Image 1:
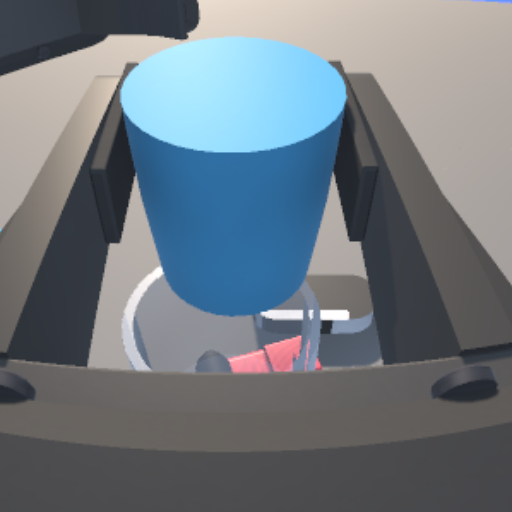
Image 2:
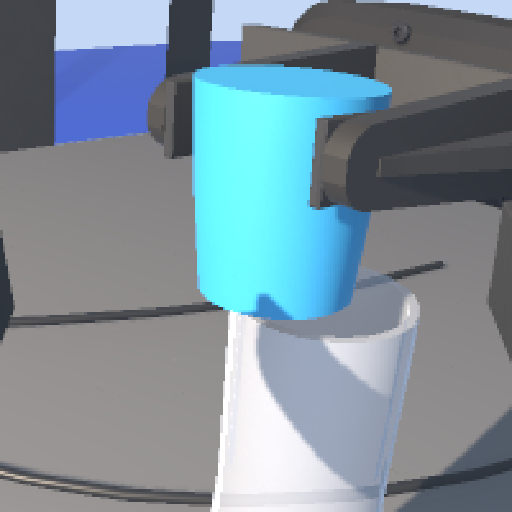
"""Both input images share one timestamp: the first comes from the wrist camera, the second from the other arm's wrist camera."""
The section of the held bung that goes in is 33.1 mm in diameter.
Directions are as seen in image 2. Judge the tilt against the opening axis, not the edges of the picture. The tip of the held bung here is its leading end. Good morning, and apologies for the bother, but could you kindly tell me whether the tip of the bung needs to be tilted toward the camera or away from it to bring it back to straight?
Away
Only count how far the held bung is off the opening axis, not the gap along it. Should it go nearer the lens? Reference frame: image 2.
No
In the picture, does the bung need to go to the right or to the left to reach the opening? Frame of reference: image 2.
It needs to go to the right.
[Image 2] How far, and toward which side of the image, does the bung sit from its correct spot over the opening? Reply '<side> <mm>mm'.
left 10.1mm
